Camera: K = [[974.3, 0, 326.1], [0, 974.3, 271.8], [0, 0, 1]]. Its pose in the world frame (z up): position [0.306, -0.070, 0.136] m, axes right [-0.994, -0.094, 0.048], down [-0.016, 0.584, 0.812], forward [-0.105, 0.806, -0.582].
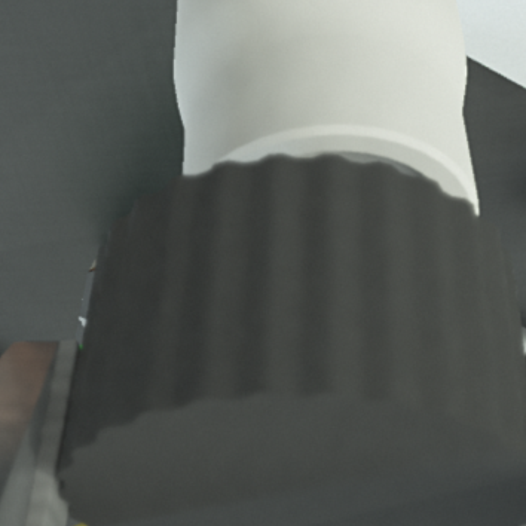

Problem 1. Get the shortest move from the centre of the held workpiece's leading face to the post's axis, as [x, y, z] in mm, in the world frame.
[-3.1, 4.5, 0.0]
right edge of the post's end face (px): (472, 226)

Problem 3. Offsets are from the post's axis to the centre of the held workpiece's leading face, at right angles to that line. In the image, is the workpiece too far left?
Yes

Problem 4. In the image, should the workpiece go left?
No
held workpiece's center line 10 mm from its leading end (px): (303, 399)

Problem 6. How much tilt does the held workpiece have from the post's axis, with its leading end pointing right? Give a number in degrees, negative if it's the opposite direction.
+3

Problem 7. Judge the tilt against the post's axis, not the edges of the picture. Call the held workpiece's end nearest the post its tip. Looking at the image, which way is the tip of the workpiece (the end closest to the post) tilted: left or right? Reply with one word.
right
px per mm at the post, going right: 10.7

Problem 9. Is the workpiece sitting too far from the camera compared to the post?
No

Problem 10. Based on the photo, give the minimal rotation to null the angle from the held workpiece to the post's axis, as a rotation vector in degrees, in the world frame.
[0, -3, 0]

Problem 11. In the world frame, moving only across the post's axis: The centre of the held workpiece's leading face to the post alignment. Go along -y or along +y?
+y

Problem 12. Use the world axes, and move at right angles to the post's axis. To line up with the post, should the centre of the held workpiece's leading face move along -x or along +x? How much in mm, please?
3.1 mm -x
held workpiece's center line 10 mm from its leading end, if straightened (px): (310, 399)
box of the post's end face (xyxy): [187, 134, 472, 311]
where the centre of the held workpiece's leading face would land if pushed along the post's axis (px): (301, 202)

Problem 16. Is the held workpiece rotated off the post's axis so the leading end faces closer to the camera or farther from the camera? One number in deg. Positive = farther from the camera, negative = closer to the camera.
0
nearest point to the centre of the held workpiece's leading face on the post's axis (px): (336, 323)
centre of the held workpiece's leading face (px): (305, 293)
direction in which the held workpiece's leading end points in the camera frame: [0.00, -0.81, 0.58]
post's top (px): (330, 233)
